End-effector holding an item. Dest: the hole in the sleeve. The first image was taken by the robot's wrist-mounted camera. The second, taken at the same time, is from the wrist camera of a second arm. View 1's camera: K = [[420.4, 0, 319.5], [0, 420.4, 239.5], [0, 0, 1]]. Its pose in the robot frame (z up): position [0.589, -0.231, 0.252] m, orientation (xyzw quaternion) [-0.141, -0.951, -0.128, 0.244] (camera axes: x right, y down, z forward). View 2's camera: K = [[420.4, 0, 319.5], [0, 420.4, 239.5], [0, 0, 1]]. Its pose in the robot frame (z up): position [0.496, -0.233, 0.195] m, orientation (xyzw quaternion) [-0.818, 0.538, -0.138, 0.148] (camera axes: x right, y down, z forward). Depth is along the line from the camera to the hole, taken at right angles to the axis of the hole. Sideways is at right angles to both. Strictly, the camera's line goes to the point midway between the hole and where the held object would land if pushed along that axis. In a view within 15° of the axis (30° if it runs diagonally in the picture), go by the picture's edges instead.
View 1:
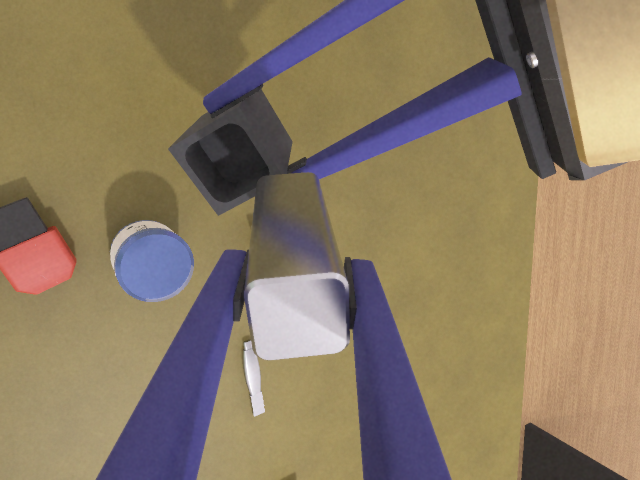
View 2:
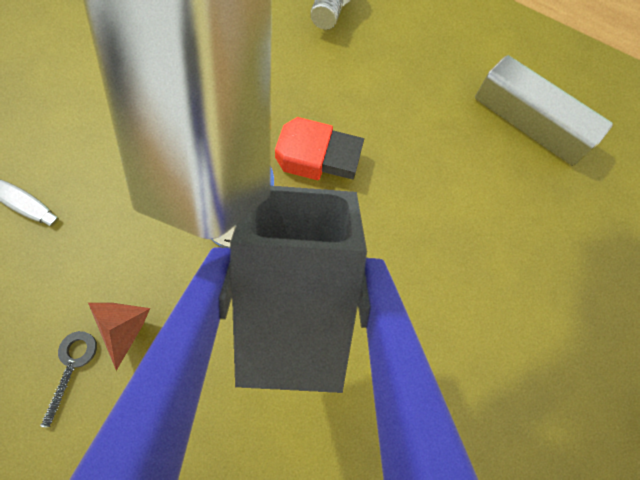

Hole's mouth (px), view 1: (227, 164)
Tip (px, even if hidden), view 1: (289, 202)
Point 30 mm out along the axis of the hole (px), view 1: (209, 198)
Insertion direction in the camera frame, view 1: [0.00, -0.50, 0.87]
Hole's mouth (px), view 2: (301, 213)
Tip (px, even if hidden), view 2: (204, 201)
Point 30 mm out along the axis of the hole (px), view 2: (309, 94)
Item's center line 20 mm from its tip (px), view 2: (194, 109)
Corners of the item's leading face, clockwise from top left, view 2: (130, 209), (197, 168), (271, 193), (213, 243)
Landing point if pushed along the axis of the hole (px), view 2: (207, 239)
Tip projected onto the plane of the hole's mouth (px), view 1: (291, 191)

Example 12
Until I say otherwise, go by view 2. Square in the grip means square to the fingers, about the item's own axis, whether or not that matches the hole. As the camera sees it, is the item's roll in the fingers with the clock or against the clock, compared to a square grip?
against the clock

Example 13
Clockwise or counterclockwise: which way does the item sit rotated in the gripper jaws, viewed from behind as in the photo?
Counterclockwise

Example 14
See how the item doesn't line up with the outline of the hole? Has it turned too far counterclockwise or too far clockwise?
clockwise

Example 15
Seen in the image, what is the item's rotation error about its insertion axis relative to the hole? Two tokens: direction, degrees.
clockwise 26.1

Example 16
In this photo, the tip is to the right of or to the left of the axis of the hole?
Left

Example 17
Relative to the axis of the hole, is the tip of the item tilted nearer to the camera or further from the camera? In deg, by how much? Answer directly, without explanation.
5.8° further

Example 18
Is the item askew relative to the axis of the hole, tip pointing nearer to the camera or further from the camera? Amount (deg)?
5.8° further

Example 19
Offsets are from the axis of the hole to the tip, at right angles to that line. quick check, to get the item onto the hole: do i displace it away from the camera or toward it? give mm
away from the camera, 12.5 mm

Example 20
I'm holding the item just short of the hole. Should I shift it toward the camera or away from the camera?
I should shift it away from the camera.
